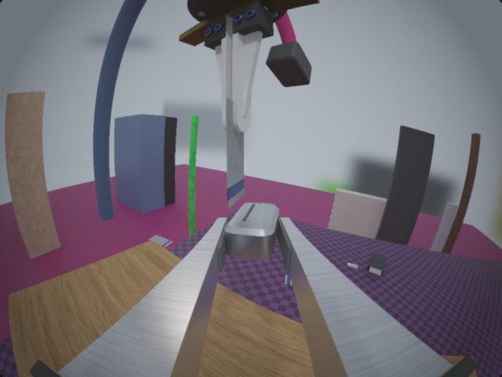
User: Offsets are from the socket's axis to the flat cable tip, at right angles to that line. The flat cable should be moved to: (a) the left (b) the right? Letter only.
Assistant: b

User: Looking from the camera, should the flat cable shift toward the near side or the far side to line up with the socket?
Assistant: Far side
